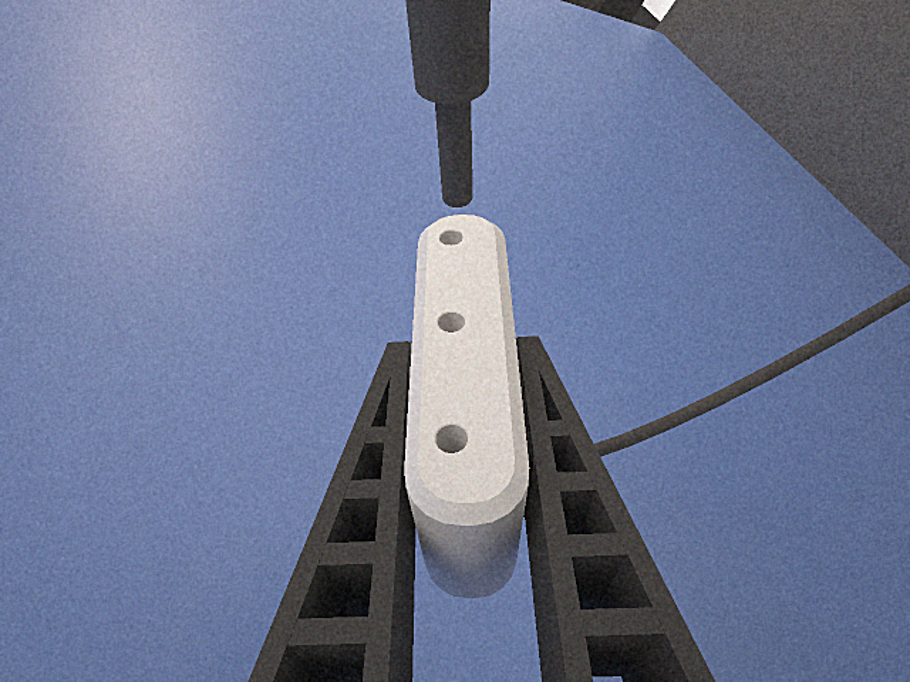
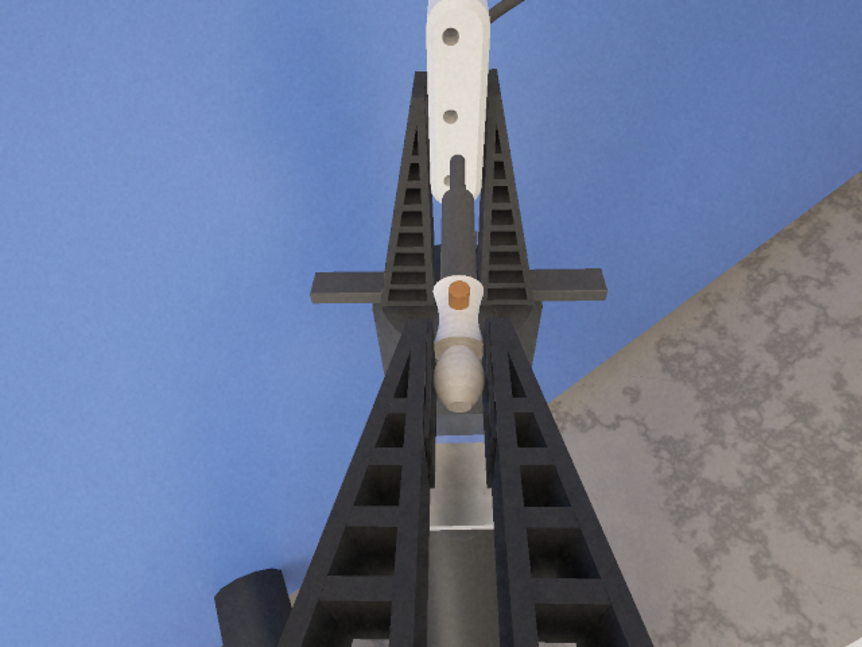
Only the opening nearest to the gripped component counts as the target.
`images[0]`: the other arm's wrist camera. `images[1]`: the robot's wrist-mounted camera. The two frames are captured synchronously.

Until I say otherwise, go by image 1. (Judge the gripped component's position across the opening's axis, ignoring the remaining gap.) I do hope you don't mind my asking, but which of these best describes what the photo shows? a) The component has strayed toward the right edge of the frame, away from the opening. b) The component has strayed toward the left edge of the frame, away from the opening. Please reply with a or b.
a
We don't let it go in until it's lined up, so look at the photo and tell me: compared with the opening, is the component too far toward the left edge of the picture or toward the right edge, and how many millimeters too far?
Toward the right edge, 1.7 mm
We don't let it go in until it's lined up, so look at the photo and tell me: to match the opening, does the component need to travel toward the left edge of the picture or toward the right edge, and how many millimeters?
Toward the left edge, 1.7 mm
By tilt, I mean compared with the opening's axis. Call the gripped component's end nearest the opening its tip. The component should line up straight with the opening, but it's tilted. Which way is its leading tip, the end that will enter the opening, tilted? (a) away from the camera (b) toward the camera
a
